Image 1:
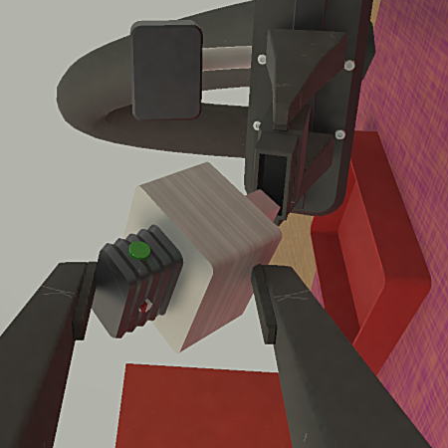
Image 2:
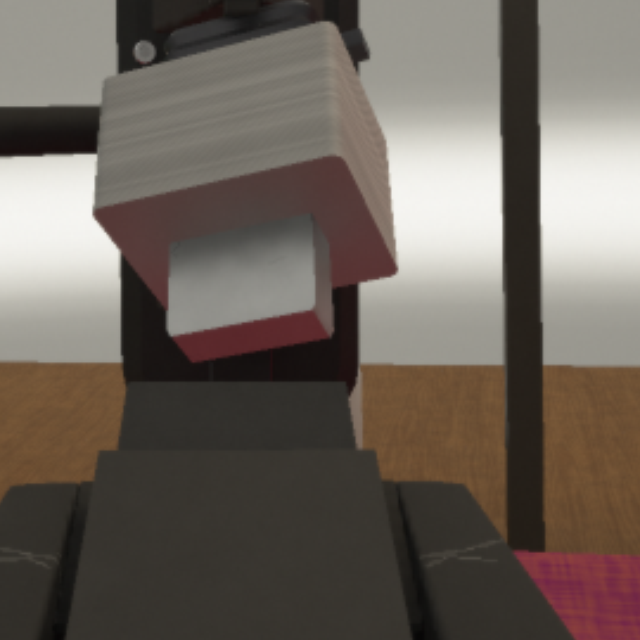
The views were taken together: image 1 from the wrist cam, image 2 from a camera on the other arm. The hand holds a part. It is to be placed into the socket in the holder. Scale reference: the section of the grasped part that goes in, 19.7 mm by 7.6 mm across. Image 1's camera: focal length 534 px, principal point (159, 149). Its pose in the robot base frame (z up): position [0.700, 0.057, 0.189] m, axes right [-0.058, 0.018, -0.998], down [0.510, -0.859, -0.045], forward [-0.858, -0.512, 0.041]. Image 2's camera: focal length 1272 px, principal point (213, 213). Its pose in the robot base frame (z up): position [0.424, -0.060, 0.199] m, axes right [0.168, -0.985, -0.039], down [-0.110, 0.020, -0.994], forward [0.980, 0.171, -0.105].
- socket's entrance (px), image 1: (270, 185)
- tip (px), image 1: (259, 222)
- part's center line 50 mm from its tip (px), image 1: (111, 293)
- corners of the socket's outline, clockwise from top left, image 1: (259, 153), (287, 156), (281, 216), (255, 212)
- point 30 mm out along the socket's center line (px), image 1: (254, 232)
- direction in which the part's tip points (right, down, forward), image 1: [0.78, -0.24, 0.58]
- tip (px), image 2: (250, 337)
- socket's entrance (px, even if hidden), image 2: (236, 426)
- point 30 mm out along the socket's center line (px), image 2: (235, 306)
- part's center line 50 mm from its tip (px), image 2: (247, 45)
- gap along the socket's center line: 21.3 mm
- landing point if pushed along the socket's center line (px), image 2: (253, 426)
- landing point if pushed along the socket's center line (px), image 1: (270, 190)

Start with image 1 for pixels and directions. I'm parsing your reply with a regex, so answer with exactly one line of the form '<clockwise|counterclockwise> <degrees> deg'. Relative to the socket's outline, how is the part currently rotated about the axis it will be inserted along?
clockwise 20.0 deg

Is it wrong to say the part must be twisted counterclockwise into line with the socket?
No

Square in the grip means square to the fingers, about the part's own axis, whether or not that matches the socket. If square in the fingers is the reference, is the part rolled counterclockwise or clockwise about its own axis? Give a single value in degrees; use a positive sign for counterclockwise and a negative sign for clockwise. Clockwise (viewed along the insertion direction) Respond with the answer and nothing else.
-19.7

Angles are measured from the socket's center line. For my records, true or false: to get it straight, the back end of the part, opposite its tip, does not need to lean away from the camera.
True

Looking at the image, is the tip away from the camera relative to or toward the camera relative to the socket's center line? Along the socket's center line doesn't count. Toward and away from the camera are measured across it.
away

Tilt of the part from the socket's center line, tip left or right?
right

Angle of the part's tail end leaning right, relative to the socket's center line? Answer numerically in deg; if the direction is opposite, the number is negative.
-31.3
